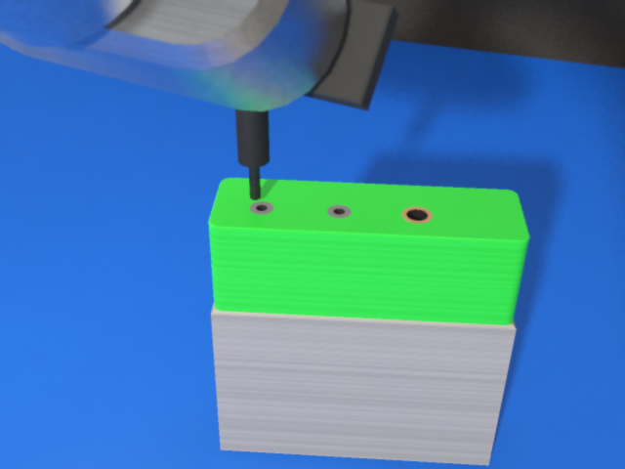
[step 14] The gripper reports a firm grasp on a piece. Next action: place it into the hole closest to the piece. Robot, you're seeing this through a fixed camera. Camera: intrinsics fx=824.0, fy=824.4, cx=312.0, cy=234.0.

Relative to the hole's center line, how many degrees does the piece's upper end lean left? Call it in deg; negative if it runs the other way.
1
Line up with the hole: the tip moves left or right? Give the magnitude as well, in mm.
2.0 mm right
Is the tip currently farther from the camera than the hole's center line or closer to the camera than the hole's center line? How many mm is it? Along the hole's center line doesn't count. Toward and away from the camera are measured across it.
3.5 mm farther
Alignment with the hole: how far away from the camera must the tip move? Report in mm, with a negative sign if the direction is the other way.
-3.5
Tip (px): (255, 198)
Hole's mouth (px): (261, 208)
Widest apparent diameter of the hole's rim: 12 px
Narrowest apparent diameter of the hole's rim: 6 px
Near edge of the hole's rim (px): (261, 211)
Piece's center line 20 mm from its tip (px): (253, 142)
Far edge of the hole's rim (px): (261, 204)
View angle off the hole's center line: 58°
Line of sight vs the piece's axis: 58°
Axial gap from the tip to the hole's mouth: 1.5 mm
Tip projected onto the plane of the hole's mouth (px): (255, 202)
